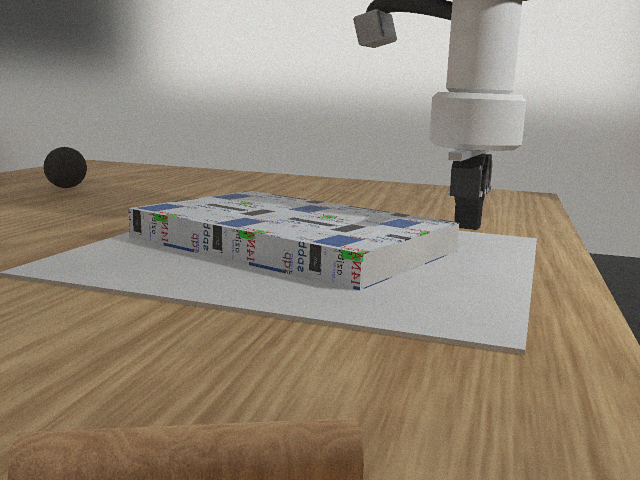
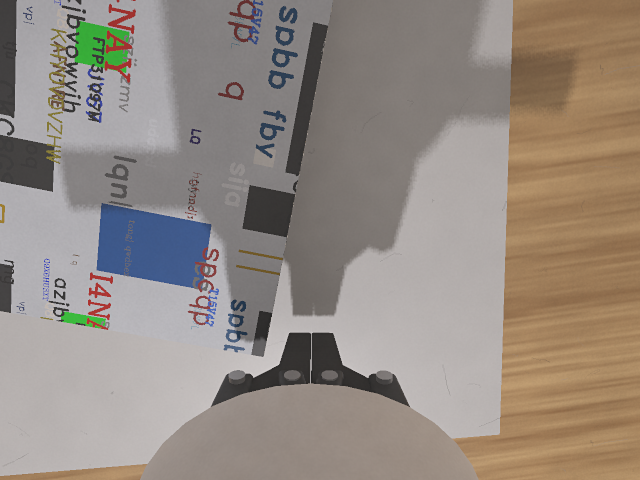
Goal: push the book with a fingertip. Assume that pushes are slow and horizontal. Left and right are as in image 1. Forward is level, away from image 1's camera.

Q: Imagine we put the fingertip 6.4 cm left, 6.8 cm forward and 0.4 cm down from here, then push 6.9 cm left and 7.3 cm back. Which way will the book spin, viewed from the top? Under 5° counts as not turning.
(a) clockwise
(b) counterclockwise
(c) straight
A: c
